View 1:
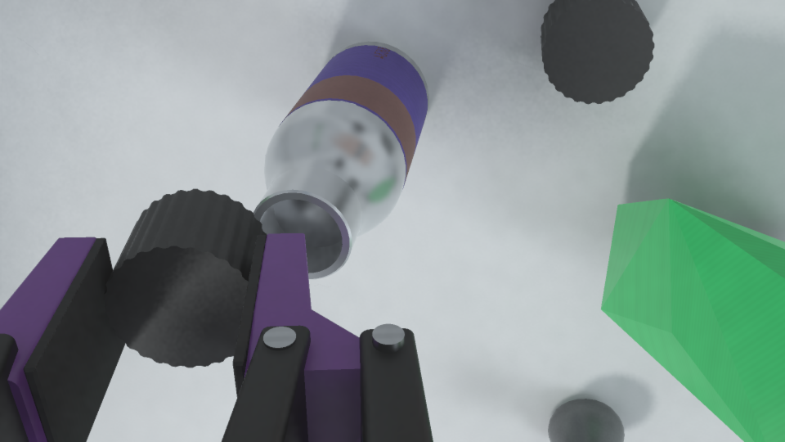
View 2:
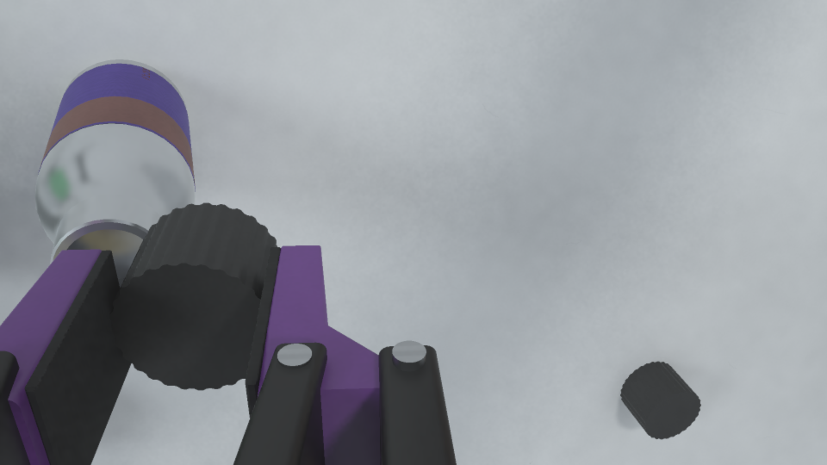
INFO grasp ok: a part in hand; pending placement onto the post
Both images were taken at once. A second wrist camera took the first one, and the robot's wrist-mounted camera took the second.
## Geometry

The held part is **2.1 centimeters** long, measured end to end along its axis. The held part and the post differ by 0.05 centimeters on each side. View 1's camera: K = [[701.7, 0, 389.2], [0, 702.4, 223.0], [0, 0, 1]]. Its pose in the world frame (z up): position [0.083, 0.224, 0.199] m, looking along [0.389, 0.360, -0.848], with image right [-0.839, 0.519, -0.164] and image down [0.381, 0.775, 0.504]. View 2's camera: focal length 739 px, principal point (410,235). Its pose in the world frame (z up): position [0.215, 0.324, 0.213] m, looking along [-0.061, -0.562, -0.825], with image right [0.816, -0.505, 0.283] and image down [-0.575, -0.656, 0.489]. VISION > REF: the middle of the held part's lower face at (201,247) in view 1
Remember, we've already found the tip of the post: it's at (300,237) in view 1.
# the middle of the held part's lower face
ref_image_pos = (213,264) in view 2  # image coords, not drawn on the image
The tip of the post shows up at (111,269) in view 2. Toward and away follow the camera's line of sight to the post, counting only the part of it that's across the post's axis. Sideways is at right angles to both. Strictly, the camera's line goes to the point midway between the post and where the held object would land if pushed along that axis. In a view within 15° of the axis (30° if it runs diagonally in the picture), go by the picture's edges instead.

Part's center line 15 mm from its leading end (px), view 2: (198,310)
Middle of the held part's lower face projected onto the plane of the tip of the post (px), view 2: (211,249)

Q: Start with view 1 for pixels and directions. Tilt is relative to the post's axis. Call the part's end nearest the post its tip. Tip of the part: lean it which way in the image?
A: Right

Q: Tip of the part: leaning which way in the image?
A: Left

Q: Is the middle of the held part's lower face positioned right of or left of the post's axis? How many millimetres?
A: Left, 15.6 mm

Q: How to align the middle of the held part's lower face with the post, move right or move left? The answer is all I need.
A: Right
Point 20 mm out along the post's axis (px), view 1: (270,295)

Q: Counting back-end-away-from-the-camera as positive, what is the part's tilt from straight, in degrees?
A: -7 degrees

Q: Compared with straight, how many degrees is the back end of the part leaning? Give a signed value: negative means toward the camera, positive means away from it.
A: -7°
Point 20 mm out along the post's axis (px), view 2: (105,330)
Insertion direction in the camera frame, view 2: [-0.28, -0.49, 0.83]
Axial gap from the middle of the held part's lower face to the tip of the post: 5.6 mm
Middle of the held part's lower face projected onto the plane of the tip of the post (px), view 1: (212,233)
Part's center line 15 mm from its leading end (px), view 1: (188,291)
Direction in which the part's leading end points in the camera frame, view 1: [-0.06, -0.51, 0.86]

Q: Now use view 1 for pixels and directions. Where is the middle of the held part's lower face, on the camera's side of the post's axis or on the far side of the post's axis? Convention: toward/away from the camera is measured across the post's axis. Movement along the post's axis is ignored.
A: Far side

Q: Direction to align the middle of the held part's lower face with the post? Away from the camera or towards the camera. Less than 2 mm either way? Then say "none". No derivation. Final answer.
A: Towards

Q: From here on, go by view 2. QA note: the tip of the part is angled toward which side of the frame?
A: Right

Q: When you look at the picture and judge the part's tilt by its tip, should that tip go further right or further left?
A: The tip should go further left.

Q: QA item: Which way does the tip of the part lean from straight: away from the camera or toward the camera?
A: The tip leans 2° toward the camera.

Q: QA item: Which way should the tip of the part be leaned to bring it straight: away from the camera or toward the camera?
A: The tip should be leaned 2° away from the camera.
